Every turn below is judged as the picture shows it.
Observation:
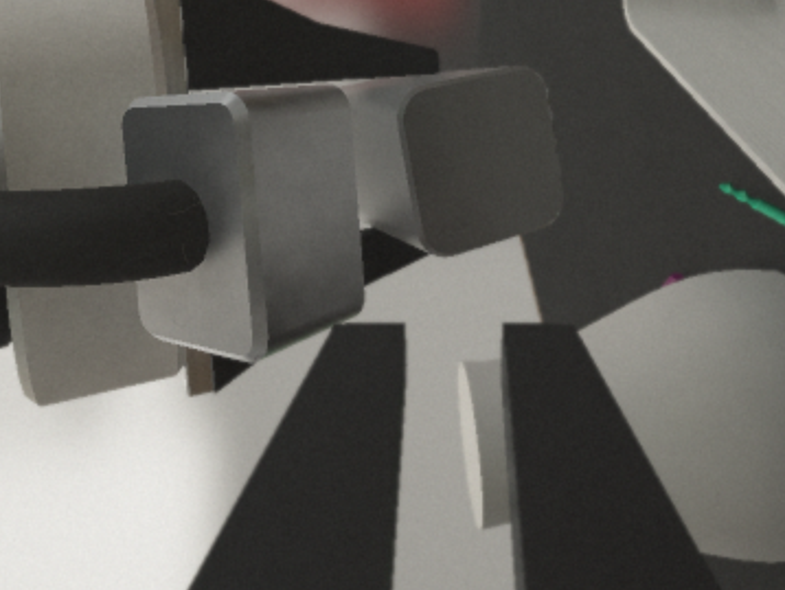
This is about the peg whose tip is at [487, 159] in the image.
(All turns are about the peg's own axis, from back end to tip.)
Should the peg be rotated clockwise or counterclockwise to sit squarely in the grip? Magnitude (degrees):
clockwise, 6.3 degrees

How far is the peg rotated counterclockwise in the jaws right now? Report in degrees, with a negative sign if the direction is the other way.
6.3
